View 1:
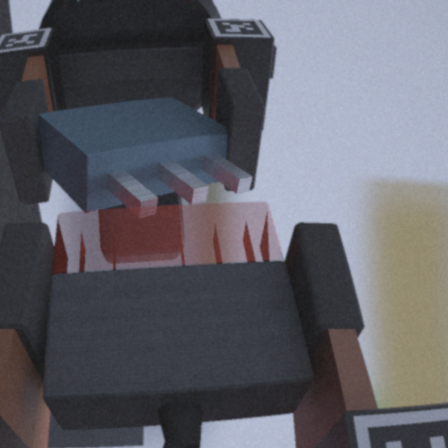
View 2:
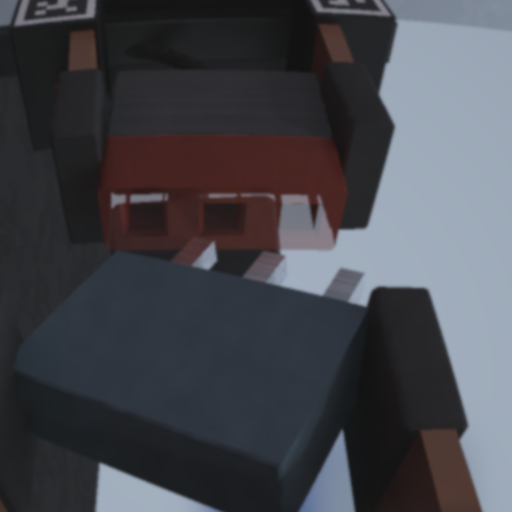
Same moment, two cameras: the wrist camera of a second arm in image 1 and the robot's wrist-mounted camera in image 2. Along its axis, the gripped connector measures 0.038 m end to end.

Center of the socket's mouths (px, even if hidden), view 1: (164, 231)
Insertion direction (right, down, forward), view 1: [0.08, 0.82, -0.57]
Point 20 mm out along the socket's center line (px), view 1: (157, 163)

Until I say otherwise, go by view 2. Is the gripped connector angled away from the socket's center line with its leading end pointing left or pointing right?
Right
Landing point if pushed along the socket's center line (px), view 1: (205, 227)
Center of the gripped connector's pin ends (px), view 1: (200, 195)
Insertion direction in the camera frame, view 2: [-0.03, -0.85, 0.52]
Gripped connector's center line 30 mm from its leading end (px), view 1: (123, 138)
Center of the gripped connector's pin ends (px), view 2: (275, 263)
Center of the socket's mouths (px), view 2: (222, 219)

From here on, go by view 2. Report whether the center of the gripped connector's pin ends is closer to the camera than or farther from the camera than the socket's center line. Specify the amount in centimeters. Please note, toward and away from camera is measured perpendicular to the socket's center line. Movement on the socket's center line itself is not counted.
Farther, 0.2 cm

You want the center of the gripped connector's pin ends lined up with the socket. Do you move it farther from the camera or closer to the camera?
Closer

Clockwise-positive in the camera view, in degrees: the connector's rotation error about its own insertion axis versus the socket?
-12°

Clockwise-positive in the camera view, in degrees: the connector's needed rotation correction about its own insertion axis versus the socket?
12°
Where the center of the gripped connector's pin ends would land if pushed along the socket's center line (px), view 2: (270, 223)

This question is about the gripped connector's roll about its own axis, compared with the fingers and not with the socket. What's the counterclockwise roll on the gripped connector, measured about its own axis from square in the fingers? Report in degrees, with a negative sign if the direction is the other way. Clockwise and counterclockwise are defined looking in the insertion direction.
9
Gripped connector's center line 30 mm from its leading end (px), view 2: (169, 401)

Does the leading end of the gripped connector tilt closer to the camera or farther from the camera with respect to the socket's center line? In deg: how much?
Farther, 13°

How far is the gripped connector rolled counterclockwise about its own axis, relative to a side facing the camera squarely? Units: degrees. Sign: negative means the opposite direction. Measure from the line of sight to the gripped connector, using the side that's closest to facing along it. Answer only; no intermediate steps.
33
